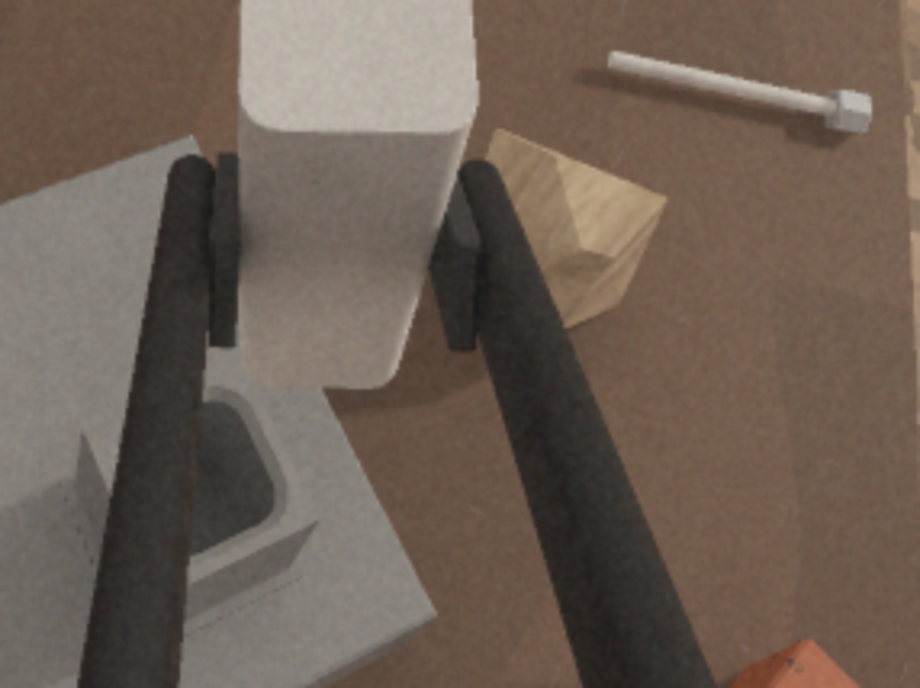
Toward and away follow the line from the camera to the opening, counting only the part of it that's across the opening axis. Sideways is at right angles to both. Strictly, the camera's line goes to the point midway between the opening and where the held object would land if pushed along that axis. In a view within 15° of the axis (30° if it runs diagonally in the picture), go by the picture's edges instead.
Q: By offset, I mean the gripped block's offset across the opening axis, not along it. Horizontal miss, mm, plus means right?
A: 6.6 mm
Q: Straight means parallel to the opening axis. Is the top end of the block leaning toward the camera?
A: Yes
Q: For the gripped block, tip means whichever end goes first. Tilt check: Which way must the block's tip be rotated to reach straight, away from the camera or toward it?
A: The tip must be rotated 7° toward the camera.
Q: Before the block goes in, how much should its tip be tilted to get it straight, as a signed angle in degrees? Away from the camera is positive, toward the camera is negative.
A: -7°
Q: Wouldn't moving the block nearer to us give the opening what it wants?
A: No
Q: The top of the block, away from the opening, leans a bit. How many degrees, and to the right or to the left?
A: 6° to the left
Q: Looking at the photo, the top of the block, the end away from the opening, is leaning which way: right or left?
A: left
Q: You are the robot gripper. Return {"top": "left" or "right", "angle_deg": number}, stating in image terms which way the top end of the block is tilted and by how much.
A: {"top": "left", "angle_deg": 6}
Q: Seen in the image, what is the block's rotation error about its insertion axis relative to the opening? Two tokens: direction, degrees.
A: clockwise 27
